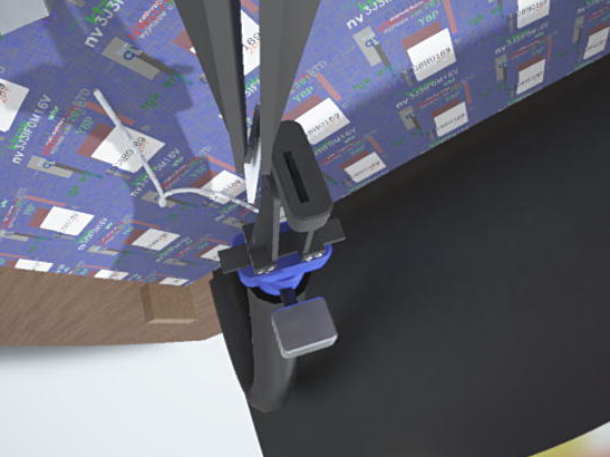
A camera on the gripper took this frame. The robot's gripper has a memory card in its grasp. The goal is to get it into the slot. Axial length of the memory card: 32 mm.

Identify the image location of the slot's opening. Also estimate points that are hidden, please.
(295, 175)
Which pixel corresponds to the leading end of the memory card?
(255, 176)
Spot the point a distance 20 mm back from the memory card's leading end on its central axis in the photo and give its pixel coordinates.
(254, 150)
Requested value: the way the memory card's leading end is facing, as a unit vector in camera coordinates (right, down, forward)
[0.00, 0.22, 0.98]
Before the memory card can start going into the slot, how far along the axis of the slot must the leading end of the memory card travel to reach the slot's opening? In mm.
10 mm
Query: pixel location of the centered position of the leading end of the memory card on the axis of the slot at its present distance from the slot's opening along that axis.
(297, 165)
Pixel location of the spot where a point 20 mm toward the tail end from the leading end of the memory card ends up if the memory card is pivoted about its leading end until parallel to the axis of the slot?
(254, 149)
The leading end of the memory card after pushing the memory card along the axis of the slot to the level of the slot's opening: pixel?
(256, 186)
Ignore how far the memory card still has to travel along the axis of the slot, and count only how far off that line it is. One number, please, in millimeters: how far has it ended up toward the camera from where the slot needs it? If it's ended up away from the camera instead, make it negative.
+6 mm
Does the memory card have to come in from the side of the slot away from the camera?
No
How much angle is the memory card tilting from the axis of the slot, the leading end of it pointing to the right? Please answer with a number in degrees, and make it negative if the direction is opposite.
0
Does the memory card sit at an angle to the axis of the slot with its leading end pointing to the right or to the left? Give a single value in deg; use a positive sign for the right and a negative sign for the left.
0
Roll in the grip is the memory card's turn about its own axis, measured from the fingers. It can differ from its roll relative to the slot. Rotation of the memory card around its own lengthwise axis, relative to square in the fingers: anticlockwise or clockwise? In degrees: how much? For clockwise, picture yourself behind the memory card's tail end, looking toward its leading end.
8° clockwise
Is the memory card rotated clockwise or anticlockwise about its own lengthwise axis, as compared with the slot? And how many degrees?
24° clockwise
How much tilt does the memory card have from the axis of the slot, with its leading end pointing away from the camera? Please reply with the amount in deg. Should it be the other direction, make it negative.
+1
